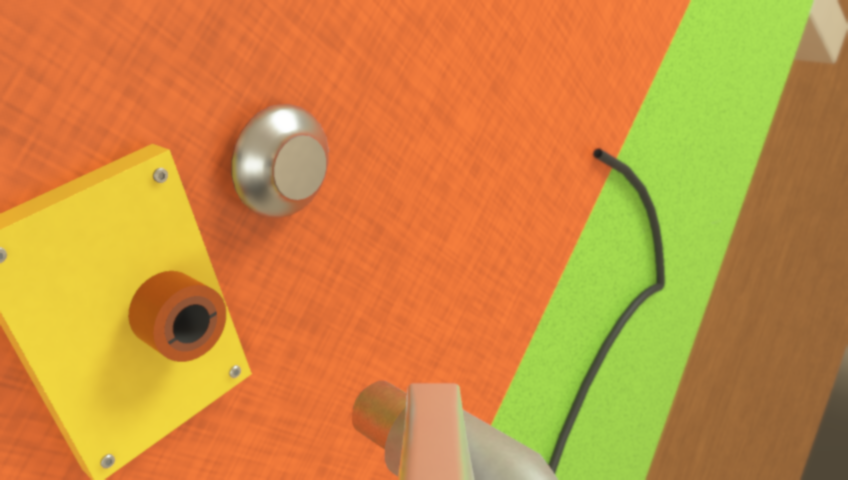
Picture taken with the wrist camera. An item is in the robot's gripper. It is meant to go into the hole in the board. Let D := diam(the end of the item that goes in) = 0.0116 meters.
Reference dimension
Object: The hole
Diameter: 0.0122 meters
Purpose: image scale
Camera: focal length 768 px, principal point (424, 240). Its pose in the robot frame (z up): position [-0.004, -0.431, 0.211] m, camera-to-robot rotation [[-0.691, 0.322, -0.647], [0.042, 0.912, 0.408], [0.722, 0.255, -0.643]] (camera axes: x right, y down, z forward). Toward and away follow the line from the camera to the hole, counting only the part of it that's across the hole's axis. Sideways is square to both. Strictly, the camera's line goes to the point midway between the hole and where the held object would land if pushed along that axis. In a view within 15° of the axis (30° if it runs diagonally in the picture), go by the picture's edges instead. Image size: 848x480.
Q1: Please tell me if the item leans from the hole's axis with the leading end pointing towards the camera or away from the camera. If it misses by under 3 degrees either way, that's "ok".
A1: ok
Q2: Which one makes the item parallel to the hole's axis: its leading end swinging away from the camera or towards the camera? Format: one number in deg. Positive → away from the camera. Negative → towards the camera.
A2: 2
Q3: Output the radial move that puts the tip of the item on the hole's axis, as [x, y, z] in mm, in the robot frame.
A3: [-6.7, 16.1, 0.0]
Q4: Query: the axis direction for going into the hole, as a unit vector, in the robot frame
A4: [0.00, 0.00, -1.00]
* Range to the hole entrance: 23.4 cm
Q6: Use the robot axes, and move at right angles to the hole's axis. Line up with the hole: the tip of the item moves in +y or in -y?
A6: +y
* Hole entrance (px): (191, 323)
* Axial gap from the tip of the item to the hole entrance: 84.7 mm
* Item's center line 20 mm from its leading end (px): (439, 448)
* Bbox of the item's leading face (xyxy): [352, 384, 381, 421]
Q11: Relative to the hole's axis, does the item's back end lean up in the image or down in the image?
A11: Down
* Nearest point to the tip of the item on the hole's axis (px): (395, 449)
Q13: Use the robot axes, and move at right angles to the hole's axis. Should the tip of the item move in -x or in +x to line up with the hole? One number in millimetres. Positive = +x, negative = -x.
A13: -6.7
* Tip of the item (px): (367, 403)
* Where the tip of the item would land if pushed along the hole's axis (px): (160, 282)
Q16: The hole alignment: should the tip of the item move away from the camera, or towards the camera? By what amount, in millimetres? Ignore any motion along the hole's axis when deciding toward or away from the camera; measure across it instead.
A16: 16.6 mm away
